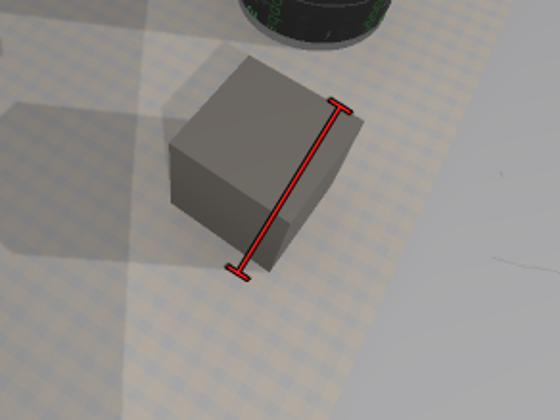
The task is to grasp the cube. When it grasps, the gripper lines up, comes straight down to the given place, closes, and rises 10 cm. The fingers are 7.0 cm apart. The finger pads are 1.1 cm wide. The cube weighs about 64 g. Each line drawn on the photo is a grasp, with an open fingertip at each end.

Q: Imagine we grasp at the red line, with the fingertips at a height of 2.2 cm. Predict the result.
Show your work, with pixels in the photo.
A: Open fingertips: [237, 272] and [340, 106]
Way in: clear.
The fingers overlap it by 2.0 cm from their tips.
Width at the pads: 4.1 cm
Once gripped, the pads press on it head-on.
Weight: about 64 g
Center of mass: [259, 165], 1.2 cm horizontally from the middle of where it's gripped
The pads can hold that.
Answer: It's held firmly, and lifts cleanly.
